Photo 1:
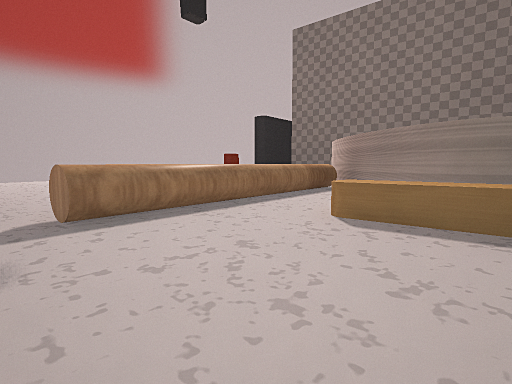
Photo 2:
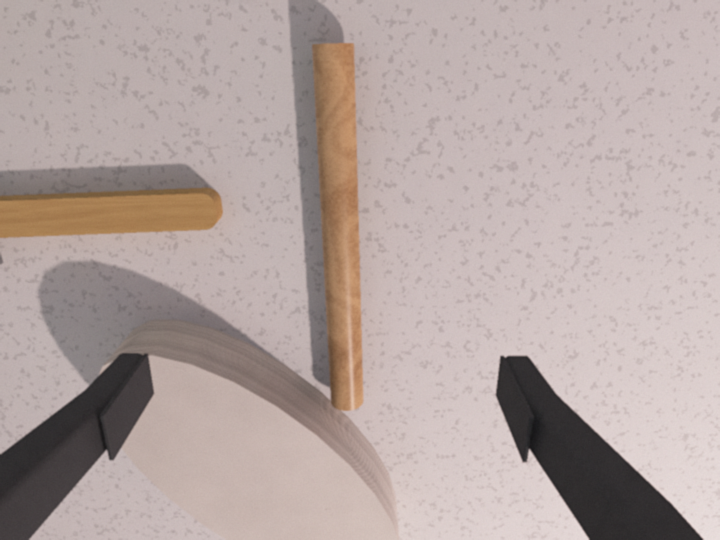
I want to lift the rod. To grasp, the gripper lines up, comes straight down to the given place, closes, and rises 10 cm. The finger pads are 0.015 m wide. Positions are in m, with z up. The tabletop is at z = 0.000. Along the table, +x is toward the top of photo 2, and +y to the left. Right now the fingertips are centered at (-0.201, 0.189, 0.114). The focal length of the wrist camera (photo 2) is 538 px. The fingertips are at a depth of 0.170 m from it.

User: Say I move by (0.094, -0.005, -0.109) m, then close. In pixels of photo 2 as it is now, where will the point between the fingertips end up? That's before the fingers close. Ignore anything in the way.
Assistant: (345, 56)

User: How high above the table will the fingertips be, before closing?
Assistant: 0.005 m

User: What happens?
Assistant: It's held firmly, and lifts cleanly.

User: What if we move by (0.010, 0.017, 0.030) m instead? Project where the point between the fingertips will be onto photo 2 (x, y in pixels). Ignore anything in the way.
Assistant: (249, 406)

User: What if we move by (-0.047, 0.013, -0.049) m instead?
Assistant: (303, 404)

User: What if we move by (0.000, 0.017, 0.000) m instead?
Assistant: (270, 374)

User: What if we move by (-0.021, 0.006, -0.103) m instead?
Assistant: (326, 298)

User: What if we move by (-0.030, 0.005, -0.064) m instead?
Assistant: (323, 355)

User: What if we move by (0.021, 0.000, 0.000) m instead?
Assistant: (323, 315)

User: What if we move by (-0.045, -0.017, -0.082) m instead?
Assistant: (372, 360)
